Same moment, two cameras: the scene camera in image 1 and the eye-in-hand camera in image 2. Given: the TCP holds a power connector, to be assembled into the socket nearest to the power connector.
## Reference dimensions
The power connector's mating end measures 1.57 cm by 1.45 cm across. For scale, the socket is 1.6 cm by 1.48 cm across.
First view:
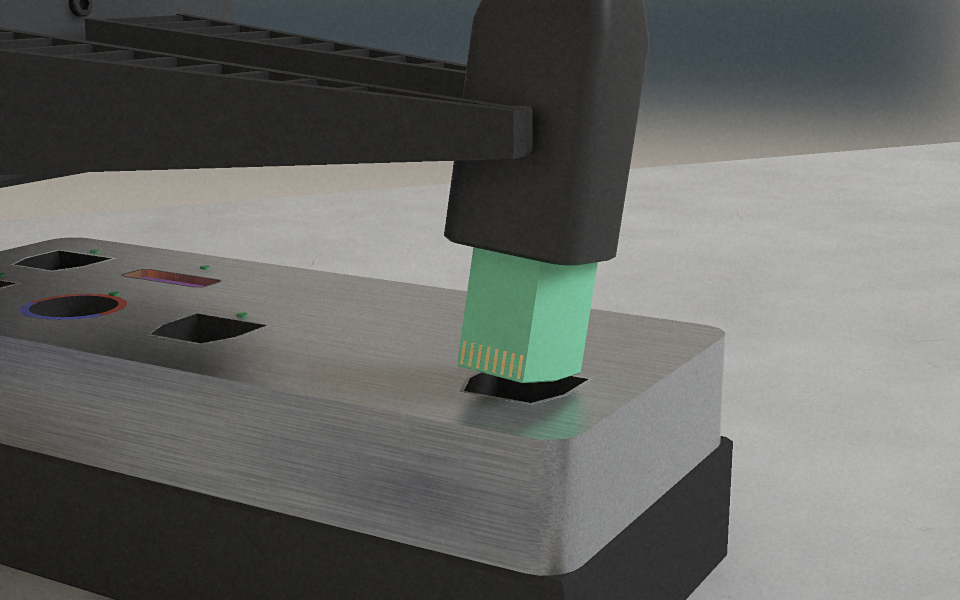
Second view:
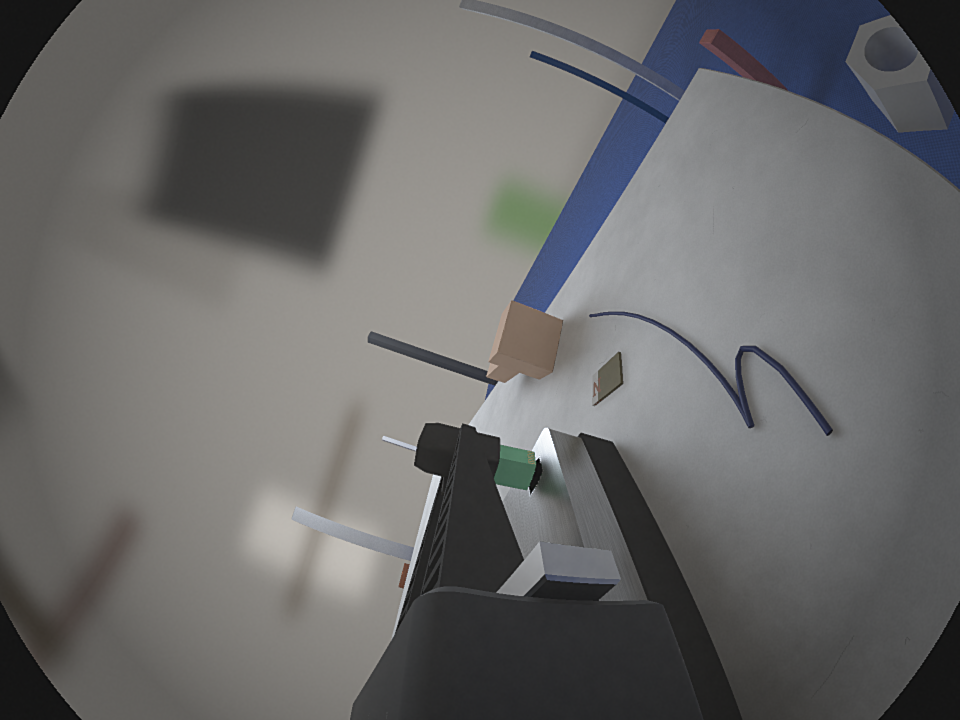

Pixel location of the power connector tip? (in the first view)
(512, 368)

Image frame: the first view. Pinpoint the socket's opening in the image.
(520, 383)

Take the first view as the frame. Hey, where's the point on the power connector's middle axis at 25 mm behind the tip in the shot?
(536, 202)

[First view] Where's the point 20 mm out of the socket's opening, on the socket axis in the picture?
(521, 254)

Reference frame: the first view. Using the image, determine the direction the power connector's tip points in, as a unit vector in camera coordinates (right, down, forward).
[-0.14, 0.98, 0.17]

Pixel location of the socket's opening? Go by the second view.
(534, 474)

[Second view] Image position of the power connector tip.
(531, 469)

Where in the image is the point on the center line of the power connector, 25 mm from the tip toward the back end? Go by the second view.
(481, 459)

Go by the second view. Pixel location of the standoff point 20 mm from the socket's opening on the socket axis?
(497, 464)

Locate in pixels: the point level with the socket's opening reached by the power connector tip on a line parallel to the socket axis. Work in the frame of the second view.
(536, 471)

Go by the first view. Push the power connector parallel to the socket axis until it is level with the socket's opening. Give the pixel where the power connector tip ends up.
(512, 388)

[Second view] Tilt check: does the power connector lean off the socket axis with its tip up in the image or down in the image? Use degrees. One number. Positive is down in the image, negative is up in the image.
-3

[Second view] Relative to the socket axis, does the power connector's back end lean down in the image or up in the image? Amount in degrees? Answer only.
3° down

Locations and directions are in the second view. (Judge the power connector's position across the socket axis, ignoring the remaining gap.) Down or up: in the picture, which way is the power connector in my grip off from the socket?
up

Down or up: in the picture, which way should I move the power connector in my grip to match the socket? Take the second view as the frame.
down

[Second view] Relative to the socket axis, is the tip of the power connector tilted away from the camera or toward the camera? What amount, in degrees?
8° toward

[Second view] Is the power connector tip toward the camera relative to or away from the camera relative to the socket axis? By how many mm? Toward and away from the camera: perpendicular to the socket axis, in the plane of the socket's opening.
1.5 mm toward

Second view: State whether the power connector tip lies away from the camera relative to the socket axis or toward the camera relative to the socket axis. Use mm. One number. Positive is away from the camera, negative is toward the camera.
-1.5

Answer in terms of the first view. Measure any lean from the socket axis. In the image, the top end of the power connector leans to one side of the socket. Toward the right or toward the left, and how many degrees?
Toward the right, 8°

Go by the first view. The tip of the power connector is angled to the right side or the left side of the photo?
It is angled to the left side.
